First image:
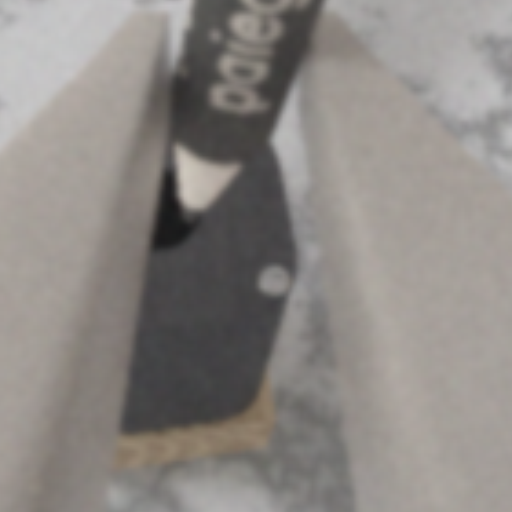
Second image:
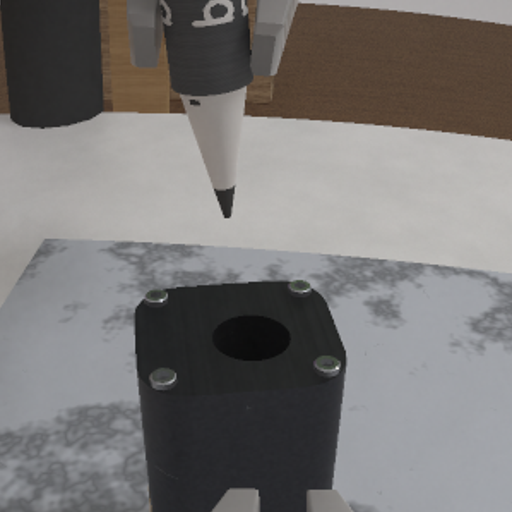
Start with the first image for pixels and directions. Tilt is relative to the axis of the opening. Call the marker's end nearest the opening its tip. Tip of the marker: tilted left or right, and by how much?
Left by 5.9°

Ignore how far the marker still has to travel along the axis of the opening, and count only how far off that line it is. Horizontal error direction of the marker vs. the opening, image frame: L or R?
R

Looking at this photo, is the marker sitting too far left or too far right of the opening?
It's sitting too far right.

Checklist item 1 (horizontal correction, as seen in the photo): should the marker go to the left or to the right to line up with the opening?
Left

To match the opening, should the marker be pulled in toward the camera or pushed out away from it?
Pushed out

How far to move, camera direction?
12.8 mm away from the camera.

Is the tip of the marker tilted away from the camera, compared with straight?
No

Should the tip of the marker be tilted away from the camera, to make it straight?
Yes

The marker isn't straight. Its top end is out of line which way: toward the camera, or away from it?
away
